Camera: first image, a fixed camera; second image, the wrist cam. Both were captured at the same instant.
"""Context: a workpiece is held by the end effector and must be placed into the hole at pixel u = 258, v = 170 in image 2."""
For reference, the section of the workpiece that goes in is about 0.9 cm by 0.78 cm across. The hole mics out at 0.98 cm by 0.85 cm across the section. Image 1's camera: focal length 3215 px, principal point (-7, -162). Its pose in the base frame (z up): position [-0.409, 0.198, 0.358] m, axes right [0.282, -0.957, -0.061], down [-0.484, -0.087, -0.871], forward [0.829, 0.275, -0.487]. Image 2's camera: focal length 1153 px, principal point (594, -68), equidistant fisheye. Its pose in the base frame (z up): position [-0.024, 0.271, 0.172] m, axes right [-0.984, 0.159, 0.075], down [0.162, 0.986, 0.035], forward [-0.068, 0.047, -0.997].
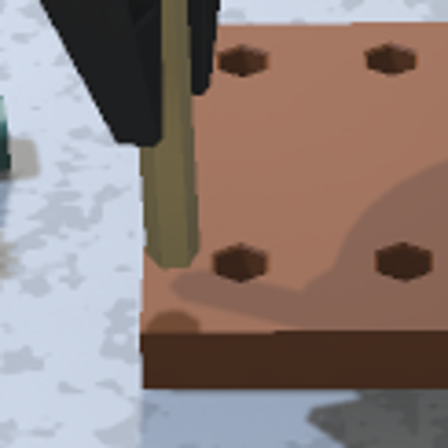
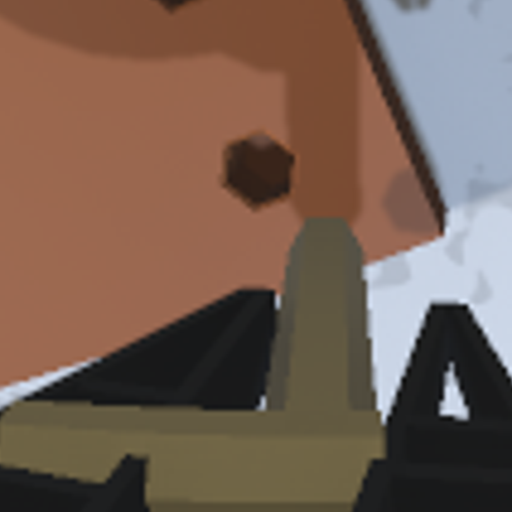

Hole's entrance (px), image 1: (240, 262)
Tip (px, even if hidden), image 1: (173, 253)
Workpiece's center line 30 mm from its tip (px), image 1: (164, 119)
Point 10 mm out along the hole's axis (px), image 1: (239, 213)
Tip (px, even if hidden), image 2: (326, 248)
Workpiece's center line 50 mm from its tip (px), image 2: (320, 406)
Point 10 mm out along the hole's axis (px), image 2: (241, 190)
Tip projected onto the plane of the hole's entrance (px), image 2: (333, 233)
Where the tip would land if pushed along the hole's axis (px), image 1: (174, 283)
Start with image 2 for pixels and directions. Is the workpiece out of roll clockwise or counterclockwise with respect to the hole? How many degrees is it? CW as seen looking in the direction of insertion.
Clockwise, 23°
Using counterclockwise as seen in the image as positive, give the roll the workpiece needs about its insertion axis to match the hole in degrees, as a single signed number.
23
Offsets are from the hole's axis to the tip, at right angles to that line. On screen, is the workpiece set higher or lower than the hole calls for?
lower
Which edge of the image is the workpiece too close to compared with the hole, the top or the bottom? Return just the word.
bottom
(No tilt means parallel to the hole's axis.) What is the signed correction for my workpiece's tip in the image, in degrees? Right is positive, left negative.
8°
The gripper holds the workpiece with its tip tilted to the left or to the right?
The tip is tilted to the left.
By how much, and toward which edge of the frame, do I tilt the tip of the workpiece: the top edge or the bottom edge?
3° toward the top edge
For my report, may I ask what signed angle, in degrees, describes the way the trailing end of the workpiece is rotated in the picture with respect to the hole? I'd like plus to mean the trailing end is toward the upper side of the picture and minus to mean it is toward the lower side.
+3°
